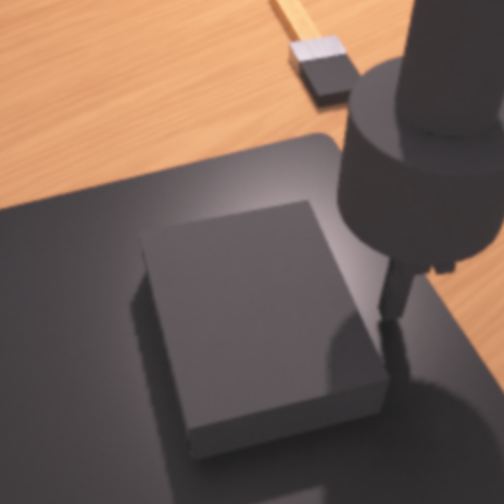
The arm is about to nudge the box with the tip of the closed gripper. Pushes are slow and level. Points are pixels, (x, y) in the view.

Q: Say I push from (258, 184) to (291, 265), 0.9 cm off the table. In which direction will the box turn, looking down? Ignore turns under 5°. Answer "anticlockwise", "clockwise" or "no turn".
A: clockwise
